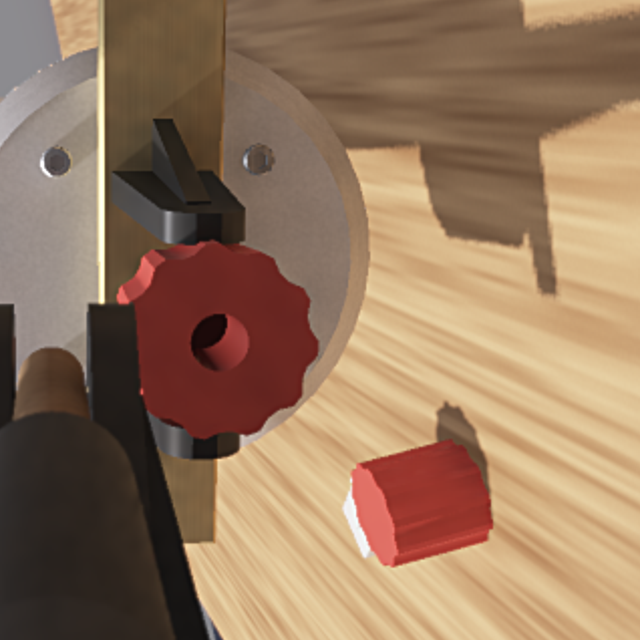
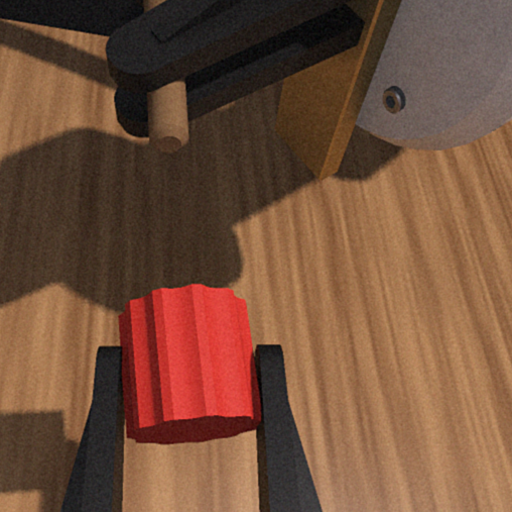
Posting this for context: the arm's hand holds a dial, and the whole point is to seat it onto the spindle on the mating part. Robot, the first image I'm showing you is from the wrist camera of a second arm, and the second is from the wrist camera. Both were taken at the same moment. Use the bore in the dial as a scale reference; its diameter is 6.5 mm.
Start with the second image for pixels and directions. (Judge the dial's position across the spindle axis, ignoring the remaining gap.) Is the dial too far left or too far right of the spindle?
right
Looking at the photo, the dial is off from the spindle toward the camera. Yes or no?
No
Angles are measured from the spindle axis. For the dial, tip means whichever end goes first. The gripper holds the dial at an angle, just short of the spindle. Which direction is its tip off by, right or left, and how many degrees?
Left, 3 degrees
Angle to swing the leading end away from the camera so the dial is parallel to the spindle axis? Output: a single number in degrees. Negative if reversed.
1
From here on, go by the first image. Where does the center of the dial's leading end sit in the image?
(219, 342)
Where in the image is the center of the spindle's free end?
(51, 376)
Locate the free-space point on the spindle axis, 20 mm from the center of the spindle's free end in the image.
(51, 338)
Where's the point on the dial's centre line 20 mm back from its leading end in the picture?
(199, 321)
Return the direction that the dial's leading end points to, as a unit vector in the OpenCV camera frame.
[-0.01, 0.10, -1.00]
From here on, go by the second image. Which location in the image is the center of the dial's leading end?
(182, 312)
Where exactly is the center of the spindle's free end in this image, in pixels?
(169, 144)
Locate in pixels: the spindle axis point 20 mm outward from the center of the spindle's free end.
(175, 259)
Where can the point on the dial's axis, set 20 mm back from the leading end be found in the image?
(194, 426)
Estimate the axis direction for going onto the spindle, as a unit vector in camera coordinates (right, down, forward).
[-0.05, -0.94, 0.34]
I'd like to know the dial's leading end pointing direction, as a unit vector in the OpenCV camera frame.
[-0.10, -0.94, 0.32]
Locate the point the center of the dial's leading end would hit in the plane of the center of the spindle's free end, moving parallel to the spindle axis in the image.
(176, 214)
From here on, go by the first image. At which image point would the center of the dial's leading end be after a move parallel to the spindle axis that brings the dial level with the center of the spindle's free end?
(251, 382)
